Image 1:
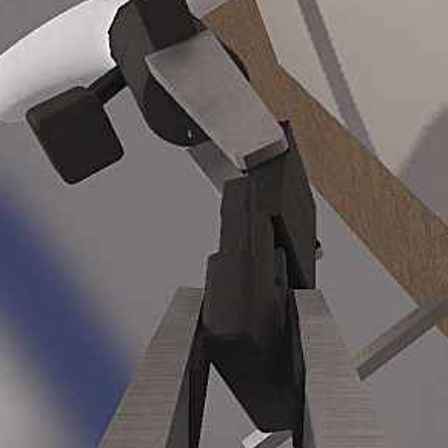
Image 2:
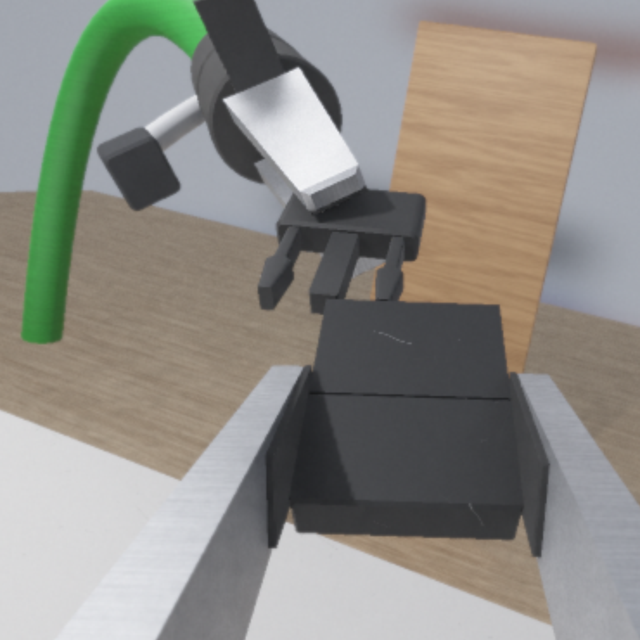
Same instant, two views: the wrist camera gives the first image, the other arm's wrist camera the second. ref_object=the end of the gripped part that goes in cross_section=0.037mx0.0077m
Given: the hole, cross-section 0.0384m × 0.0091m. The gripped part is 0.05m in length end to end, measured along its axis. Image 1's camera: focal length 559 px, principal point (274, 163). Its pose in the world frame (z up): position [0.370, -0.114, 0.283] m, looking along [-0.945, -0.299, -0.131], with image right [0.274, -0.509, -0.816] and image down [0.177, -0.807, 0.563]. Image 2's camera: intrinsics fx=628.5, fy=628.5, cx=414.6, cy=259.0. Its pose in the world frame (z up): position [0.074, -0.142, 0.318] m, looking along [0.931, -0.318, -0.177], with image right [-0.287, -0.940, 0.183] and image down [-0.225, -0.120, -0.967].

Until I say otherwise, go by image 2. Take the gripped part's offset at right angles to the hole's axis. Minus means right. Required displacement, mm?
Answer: -22.1 mm

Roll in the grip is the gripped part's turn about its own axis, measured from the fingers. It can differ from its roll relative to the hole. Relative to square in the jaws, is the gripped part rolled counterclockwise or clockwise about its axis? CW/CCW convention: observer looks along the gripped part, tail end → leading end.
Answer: Counterclockwise

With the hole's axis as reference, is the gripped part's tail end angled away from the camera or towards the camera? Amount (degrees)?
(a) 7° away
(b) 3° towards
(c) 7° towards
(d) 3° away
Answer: d

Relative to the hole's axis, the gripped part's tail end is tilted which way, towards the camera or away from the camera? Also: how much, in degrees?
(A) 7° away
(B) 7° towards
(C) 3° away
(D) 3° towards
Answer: C

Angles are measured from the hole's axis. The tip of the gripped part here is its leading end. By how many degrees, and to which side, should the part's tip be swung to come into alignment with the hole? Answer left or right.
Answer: 6 degrees, right

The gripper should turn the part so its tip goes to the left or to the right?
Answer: So the tip goes to the right.
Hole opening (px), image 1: (279, 266)
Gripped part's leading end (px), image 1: (256, 220)
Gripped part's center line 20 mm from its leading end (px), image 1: (255, 277)
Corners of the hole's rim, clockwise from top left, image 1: (246, 222), (276, 217), (309, 306), (282, 309)
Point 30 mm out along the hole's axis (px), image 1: (273, 350)
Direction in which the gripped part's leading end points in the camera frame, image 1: [-0.01, -0.64, 0.77]
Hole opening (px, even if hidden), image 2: (412, 318)
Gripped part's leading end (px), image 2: (323, 304)
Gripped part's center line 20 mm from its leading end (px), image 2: (340, 257)
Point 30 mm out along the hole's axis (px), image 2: (414, 242)
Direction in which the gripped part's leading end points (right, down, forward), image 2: [-0.12, 0.59, -0.80]
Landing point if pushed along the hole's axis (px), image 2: (321, 314)
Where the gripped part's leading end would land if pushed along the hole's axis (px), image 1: (257, 212)
